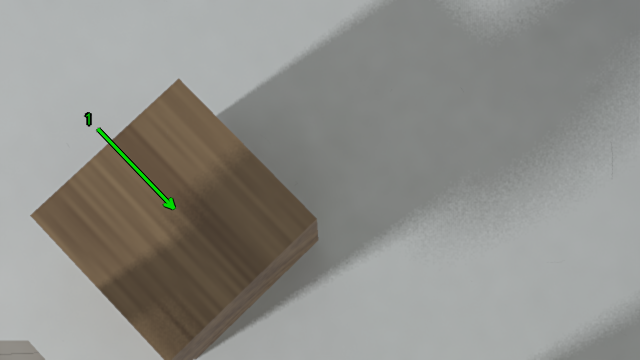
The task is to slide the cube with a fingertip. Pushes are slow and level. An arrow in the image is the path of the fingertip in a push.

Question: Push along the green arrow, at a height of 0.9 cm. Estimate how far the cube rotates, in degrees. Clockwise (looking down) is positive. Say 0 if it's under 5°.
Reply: 0
